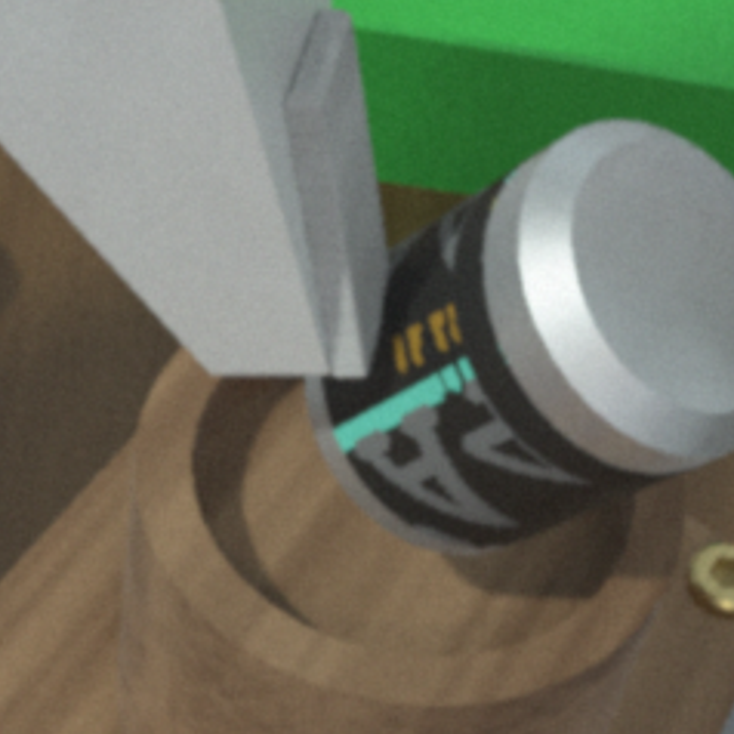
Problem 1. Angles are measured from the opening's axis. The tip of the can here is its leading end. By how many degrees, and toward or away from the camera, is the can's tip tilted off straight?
13.5 degrees, away from the camera.
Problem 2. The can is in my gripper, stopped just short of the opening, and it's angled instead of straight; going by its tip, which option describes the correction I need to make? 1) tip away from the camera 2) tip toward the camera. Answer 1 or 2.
2
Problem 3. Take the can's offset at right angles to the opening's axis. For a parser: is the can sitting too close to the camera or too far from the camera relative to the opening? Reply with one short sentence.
It is too far from the camera.
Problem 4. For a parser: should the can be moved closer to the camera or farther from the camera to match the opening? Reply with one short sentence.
It should be moved closer to the camera.
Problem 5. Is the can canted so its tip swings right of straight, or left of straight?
Left
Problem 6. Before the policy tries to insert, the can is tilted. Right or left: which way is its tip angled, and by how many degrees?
Left, 27.2 degrees
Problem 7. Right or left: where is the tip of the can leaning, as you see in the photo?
left
